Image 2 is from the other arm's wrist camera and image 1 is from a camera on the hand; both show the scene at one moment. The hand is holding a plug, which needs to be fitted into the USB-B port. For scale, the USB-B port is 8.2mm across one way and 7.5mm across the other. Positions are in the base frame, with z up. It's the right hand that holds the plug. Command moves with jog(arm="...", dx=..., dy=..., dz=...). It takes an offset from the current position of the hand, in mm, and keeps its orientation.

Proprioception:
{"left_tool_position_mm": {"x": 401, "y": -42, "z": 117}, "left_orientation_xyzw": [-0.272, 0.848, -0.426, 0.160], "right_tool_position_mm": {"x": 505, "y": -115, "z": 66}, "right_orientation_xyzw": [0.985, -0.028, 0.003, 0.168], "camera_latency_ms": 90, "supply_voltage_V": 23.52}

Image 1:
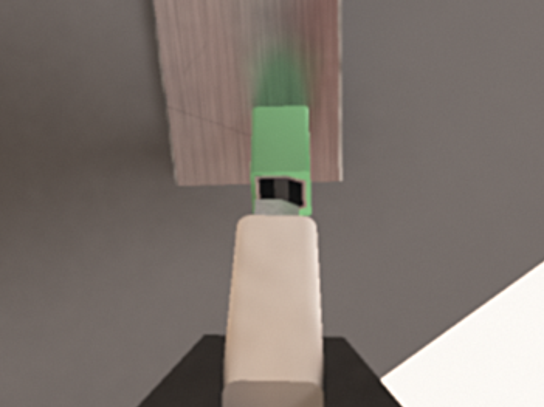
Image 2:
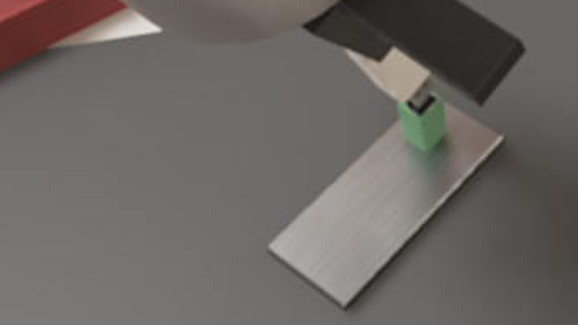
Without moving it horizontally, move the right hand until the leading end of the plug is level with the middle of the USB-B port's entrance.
jog(arm="right", dx=0, dy=0, dz=-6)
